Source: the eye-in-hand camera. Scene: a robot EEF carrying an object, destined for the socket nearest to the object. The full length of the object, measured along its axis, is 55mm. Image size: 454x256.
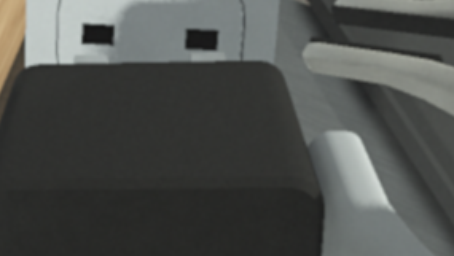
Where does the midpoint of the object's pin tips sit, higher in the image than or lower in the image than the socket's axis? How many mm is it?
0.1 mm lower
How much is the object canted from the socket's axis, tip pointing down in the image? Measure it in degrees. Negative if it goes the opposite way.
-9
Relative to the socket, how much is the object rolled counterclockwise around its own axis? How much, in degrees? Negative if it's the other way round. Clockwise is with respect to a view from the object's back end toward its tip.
+4
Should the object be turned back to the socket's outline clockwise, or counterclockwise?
clockwise
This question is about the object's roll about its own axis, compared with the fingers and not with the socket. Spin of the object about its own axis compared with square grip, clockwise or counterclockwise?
Counterclockwise
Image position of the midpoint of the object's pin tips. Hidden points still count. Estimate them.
(149, 62)
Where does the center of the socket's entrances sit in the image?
(149, 37)
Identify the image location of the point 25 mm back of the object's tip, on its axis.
(148, 125)
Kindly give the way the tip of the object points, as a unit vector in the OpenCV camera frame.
[0.05, -0.39, 0.92]
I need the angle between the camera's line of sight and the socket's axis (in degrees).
14
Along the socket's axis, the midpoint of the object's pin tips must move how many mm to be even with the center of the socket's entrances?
Hard to tell when looking along the axis: about 16 to 36 mm. A side view would help.
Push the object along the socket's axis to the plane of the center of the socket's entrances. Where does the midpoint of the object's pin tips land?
(149, 37)
